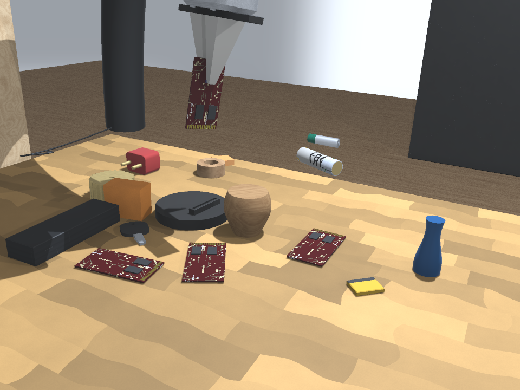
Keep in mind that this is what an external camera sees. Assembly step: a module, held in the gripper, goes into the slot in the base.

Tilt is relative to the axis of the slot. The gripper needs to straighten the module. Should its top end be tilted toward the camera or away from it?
toward

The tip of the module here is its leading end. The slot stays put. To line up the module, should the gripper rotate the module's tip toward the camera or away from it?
Rotate the tip 3° away from the camera.

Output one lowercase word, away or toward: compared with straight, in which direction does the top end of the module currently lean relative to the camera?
away

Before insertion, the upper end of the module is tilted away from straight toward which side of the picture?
Right

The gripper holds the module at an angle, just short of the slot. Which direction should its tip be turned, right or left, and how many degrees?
Right, 8 degrees

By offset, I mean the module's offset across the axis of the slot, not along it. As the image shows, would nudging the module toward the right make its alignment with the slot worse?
No
